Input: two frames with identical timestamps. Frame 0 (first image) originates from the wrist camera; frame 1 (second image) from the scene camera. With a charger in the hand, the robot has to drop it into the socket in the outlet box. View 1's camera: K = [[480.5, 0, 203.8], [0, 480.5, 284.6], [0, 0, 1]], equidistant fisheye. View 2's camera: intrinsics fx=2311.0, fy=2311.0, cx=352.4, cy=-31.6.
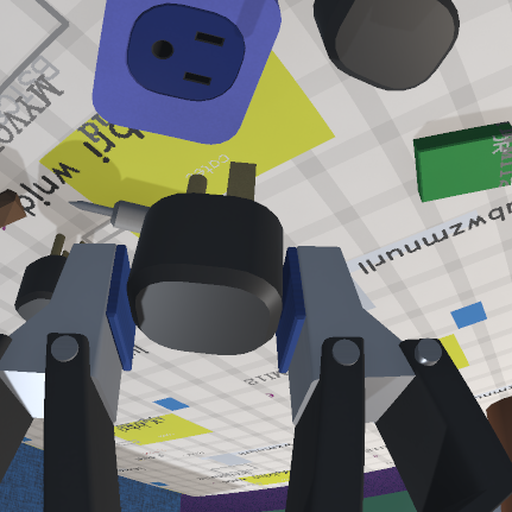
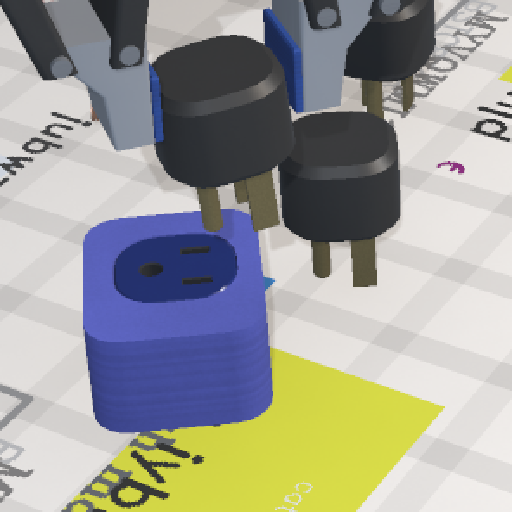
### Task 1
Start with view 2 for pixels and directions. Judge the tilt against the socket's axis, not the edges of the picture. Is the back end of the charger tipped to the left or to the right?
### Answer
left
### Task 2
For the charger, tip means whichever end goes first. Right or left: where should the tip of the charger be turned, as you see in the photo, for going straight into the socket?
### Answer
left
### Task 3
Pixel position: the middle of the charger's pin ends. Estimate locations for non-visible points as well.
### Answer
(237, 220)
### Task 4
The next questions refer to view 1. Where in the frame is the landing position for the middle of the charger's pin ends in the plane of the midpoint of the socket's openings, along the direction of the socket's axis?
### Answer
(223, 123)
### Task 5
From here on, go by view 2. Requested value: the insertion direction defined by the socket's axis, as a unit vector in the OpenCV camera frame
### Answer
[0.04, 0.88, 0.48]
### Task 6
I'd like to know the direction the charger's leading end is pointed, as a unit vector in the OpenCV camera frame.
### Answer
[0.12, 0.87, 0.48]
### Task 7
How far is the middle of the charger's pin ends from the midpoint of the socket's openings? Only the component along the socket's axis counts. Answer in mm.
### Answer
25 mm
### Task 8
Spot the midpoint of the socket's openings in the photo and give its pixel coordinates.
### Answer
(174, 267)
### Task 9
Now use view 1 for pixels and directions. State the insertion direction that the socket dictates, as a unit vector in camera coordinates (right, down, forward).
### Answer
[0.04, -0.81, 0.58]
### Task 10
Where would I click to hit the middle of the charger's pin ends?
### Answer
(221, 181)
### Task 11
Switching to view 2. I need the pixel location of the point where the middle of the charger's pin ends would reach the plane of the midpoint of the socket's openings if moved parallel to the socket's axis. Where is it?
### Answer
(244, 307)
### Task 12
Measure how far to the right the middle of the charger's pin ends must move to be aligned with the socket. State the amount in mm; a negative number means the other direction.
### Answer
-16
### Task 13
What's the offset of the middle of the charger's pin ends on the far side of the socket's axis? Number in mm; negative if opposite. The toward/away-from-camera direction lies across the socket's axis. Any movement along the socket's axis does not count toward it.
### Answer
-19
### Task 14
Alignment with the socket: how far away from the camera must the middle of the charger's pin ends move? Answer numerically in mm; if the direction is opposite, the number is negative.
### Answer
+19
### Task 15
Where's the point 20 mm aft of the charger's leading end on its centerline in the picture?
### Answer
(225, 148)
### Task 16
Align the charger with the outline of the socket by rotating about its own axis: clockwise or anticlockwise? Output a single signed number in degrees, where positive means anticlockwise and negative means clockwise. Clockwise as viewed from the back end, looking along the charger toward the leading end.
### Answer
-15
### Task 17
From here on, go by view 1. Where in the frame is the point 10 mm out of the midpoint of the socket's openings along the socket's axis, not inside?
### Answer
(181, 72)
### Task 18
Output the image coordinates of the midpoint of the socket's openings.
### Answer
(184, 54)
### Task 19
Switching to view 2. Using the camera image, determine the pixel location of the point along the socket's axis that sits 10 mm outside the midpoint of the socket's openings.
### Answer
(171, 233)
